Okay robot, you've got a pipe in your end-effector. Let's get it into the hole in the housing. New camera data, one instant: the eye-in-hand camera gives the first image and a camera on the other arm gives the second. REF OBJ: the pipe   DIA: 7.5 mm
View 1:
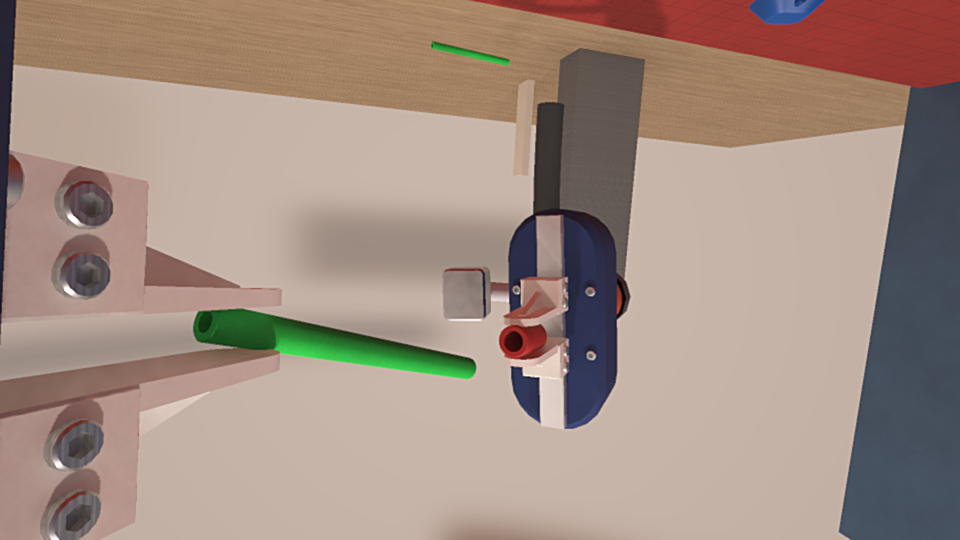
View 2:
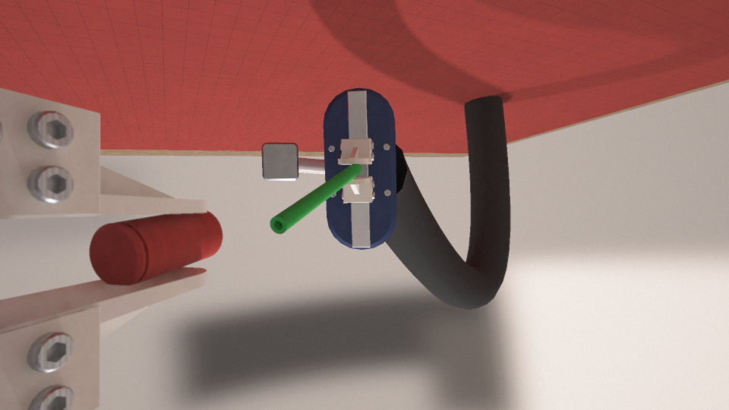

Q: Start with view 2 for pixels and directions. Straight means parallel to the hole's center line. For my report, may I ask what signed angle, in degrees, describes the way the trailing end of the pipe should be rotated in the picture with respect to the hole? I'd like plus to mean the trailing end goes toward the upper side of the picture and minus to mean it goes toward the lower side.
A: -12°
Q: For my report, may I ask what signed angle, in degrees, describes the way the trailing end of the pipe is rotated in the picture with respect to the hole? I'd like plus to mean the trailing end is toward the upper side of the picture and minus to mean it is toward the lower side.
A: +12°
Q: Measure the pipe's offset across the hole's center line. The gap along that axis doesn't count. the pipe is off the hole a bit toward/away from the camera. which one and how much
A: away, 1.5 mm
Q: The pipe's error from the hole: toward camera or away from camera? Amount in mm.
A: Away from camera, 1.5 mm.
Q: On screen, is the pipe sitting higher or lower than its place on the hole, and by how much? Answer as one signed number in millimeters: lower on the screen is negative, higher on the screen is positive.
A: -4.6 mm
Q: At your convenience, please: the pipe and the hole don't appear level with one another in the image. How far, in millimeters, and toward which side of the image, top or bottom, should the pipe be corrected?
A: Toward the top, 4.6 mm
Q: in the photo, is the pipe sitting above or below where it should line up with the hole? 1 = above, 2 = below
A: 2
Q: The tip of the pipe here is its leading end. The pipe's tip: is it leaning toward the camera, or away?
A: away
